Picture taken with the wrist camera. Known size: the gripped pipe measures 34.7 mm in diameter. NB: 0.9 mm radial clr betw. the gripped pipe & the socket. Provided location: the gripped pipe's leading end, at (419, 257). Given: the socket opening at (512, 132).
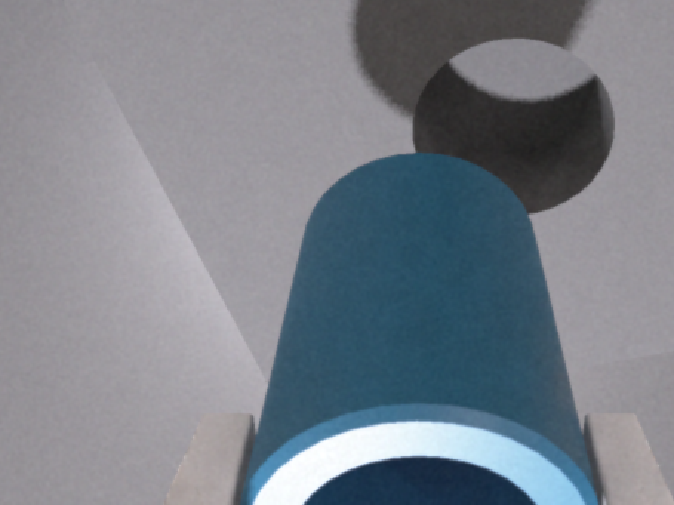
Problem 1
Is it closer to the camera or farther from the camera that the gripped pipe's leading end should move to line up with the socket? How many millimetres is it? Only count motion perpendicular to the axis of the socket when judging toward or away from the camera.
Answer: closer, 2.2 mm

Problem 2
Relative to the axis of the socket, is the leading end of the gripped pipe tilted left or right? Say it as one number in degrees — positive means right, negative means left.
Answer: -3

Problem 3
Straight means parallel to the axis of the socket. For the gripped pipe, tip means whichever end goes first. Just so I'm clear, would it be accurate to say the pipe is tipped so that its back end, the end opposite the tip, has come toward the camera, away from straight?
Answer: Yes

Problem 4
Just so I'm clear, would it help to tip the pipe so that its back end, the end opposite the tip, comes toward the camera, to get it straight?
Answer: No

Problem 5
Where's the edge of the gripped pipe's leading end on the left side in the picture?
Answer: (302, 261)

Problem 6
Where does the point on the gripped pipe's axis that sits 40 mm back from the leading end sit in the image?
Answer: (419, 474)

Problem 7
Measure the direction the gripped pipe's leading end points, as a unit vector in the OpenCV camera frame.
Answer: [0.00, -0.44, 0.90]

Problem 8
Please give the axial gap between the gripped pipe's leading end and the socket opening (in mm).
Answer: 34.3 mm

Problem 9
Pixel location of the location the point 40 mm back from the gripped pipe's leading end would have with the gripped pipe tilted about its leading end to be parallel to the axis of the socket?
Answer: (399, 489)

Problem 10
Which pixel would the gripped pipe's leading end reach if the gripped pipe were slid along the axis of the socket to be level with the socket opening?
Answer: (428, 144)

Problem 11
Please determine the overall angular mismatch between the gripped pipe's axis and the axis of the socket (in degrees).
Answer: 4°
